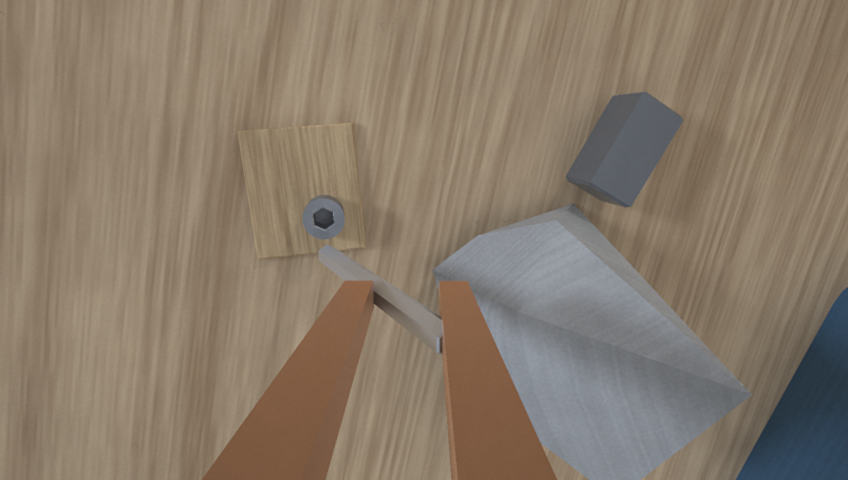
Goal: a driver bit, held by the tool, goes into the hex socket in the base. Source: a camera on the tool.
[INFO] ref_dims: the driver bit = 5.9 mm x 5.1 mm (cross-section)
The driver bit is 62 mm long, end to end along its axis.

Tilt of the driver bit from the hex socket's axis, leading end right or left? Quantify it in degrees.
20.6 degrees left
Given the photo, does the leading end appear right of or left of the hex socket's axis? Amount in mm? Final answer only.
1 mm right
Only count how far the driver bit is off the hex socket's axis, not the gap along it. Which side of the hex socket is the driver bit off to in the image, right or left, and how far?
Right, 1 mm
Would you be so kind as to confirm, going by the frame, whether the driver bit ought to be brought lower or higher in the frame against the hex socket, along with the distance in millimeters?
Higher, 9 mm
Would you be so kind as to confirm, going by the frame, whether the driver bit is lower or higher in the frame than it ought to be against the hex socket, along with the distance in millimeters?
Lower, 9 mm
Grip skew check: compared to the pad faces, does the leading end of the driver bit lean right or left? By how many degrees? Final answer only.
30.8 degrees left
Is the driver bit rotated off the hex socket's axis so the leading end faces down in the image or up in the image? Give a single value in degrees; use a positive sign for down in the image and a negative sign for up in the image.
-0.7
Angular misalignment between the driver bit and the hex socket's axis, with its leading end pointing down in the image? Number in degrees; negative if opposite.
-0.7
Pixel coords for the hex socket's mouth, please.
(323, 219)
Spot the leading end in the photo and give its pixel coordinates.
(327, 254)
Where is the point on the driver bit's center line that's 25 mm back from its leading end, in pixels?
(362, 279)
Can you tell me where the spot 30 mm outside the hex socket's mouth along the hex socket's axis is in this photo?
(319, 243)
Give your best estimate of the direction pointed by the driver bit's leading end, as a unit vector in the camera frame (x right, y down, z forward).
[-0.50, -0.21, 0.84]
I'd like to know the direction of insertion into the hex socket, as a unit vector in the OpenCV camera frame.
[-0.17, -0.22, 0.96]
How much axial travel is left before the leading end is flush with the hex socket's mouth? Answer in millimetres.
Can't tell exactly from nearly end-on: about 0 to 12 mm. A side view would help.
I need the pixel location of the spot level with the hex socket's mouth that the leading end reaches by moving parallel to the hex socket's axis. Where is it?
(327, 247)
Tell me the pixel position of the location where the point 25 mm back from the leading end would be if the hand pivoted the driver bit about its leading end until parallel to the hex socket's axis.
(324, 282)
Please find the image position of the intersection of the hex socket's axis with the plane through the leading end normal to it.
(322, 224)
